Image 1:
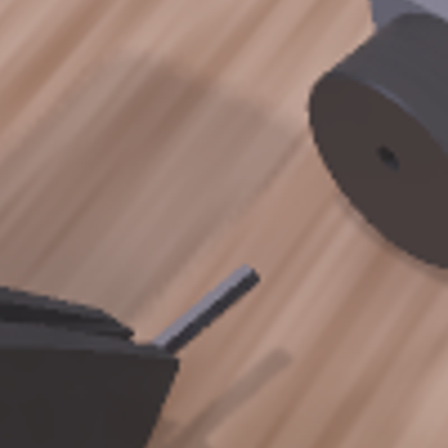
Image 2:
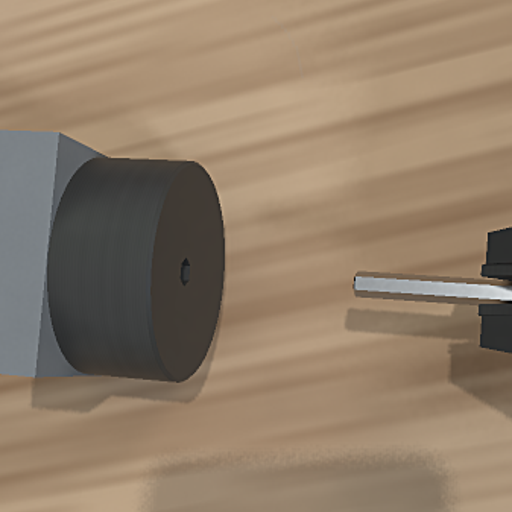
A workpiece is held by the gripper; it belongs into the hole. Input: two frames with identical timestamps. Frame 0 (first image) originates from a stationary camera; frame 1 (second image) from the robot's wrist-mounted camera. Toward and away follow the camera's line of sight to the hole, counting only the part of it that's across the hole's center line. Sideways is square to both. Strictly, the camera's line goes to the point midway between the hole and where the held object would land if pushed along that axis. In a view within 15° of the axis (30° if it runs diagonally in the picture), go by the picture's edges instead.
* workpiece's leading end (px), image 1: [251, 273]
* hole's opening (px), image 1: [388, 158]
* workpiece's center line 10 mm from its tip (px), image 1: [198, 319]
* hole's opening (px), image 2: [185, 272]
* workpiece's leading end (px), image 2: [355, 283]
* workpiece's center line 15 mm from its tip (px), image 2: [456, 290]
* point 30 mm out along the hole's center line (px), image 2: [376, 284]
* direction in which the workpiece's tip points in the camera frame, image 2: [-0.97, -0.07, 0.22]
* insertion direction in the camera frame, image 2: [-0.97, -0.07, 0.22]
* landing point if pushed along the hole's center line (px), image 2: [185, 272]
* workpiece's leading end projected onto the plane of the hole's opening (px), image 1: [388, 158]
